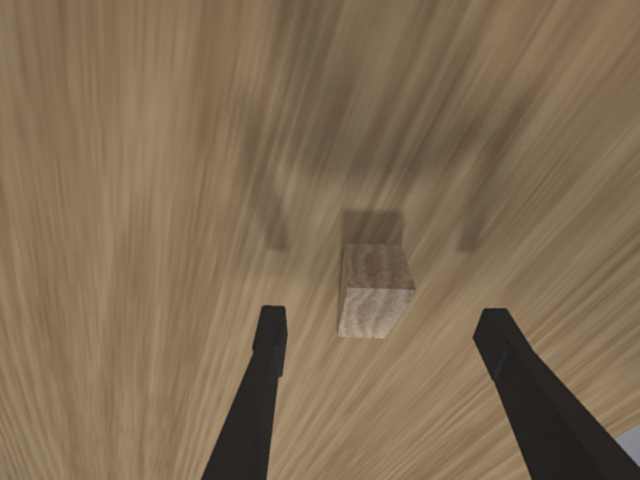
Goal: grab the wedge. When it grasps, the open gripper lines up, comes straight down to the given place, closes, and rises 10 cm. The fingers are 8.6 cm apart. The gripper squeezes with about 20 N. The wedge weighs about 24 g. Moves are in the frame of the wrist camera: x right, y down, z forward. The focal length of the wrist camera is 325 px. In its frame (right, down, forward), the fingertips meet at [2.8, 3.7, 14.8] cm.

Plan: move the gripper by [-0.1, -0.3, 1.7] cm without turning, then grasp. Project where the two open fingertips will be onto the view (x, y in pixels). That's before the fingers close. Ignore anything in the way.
[288, 306] and [459, 308]

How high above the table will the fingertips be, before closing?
2.3 cm

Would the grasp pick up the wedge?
Yes

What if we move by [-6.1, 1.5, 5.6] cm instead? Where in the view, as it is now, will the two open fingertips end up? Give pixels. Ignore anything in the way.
[198, 323] and [335, 325]

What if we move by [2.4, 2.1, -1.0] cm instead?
[341, 376] and [545, 380]

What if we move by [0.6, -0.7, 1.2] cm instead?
[301, 301] and [477, 303]

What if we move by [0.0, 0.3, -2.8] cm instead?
[279, 348] and [514, 352]
